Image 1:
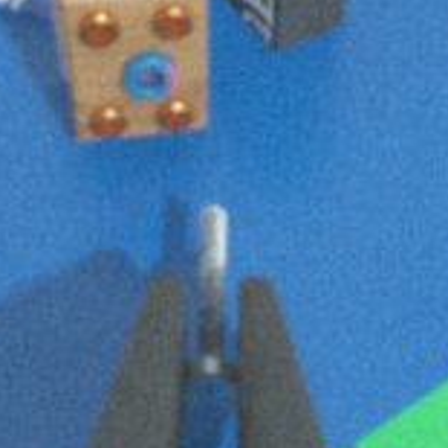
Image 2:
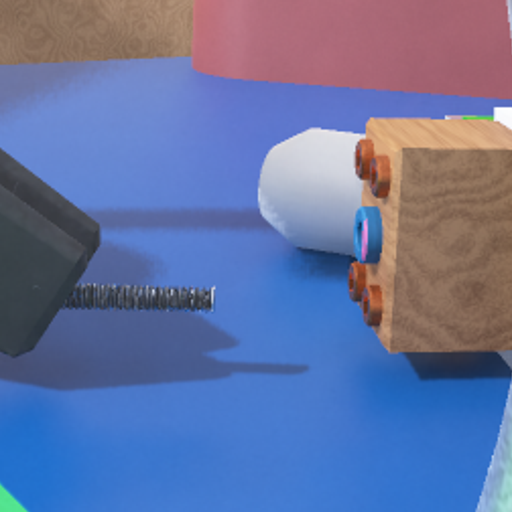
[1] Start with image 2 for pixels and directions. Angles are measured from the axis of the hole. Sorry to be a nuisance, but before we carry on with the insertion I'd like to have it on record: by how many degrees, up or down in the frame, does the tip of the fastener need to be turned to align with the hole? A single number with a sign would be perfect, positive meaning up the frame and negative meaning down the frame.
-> +1.9°
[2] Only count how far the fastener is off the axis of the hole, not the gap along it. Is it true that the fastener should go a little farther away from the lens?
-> Yes
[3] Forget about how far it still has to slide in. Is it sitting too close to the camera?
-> Yes
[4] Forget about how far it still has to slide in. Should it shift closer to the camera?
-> No
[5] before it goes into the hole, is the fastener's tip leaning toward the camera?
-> yes
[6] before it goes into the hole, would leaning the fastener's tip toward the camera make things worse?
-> yes
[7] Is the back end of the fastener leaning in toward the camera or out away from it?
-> away
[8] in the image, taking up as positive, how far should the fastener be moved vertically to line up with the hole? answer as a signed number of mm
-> +9.4 mm
